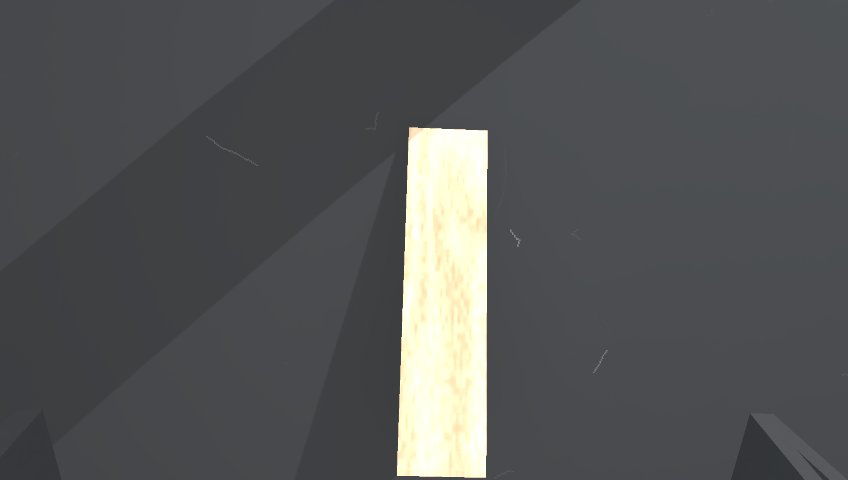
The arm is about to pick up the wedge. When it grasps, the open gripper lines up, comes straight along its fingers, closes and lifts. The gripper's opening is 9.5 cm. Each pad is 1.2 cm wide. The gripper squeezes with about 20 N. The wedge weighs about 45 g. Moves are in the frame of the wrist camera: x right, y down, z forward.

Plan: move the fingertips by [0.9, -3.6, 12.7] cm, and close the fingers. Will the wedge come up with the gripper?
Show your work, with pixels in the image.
Open fingertips: [304, 217] and [575, 221]
Their height above the table: 1.4 cm
Way in: clear.
The fingers overlap it by 0.6 cm from their tips.
Width at the pads: 2.7 cm
Once gripped, the pads press on it head-on.
Weight: about 45 g
Center of mass: [441, 330]
The pads can hold that.
Answer: Yes.

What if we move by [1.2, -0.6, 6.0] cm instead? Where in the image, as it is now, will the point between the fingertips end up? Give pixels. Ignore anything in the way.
[461, 332]

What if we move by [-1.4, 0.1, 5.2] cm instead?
[347, 372]

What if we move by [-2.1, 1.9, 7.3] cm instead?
[330, 423]

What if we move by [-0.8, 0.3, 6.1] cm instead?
[376, 370]
